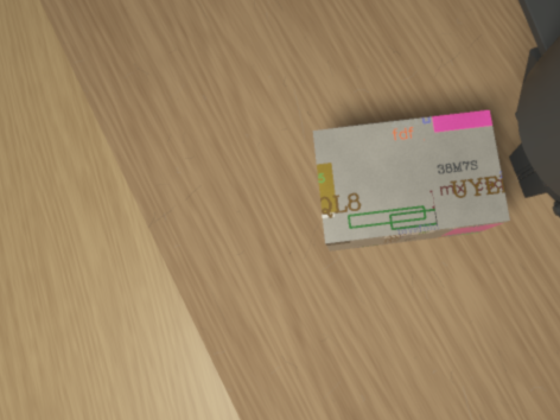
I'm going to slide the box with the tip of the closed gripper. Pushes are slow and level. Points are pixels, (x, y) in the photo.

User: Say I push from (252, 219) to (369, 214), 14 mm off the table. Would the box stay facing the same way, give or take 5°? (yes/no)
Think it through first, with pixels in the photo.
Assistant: In the photo, it goes mostly right.
The center of mass is at (403, 186). Projected to the push's height, it's at (399, 192).
The push's line passes below the center of mass.
Pushing right, below the center of mass, turns it counterclockwise.
Answer: no
